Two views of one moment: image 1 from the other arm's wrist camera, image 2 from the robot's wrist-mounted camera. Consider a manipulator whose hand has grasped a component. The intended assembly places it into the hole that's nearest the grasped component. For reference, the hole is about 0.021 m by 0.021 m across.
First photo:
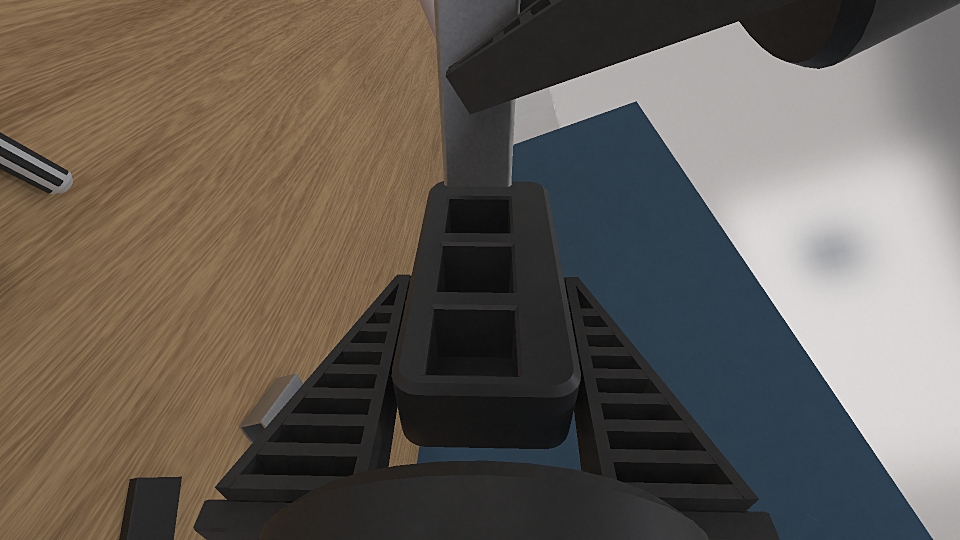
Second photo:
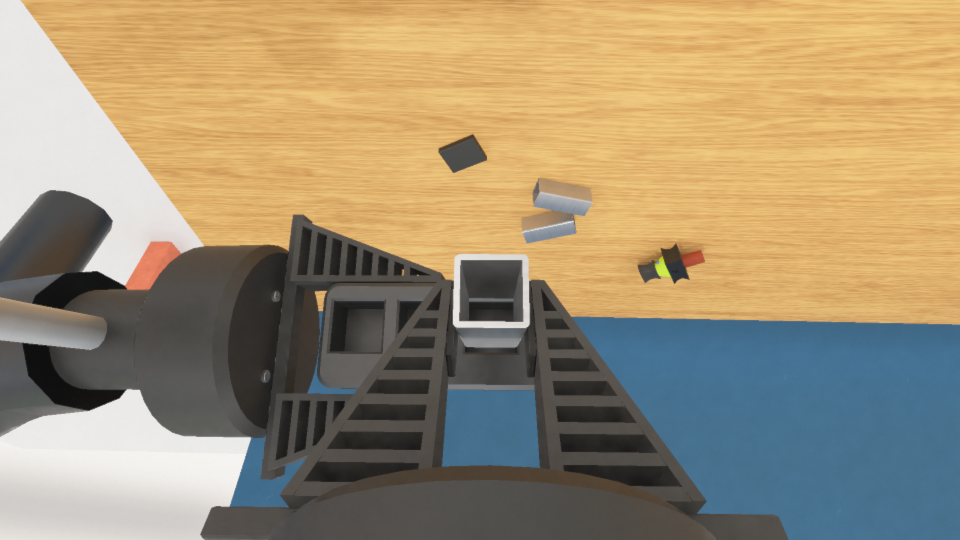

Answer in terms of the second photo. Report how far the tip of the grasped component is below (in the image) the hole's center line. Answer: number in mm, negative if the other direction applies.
0.0
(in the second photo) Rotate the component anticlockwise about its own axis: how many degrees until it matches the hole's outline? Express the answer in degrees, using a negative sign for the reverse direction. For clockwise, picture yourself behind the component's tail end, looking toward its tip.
0.0
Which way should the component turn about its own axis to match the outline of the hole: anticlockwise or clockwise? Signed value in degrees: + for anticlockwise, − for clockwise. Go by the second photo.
0.0
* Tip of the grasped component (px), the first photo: (478, 170)
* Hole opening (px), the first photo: (478, 213)
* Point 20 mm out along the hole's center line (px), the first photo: (478, 157)
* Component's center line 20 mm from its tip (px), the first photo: (478, 106)
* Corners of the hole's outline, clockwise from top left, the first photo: (449, 196), (509, 197), (510, 231), (444, 231)
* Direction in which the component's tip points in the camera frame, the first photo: [0.00, 0.77, 0.64]
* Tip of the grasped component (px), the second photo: (491, 320)
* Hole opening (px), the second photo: (491, 326)
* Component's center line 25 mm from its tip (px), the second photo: (491, 308)
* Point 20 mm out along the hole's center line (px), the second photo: (491, 318)
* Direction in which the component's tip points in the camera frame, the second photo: [0.02, 0.26, 0.96]
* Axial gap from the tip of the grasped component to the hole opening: 15.7 mm
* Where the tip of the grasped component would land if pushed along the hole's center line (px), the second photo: (491, 326)
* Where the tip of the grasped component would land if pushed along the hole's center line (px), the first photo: (478, 213)
